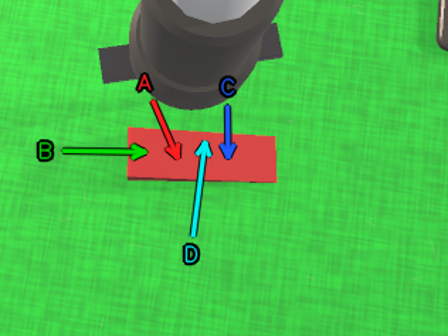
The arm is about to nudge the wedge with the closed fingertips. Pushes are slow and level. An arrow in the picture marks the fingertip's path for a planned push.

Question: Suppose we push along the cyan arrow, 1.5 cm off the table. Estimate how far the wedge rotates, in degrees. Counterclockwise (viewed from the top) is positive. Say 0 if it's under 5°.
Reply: 35
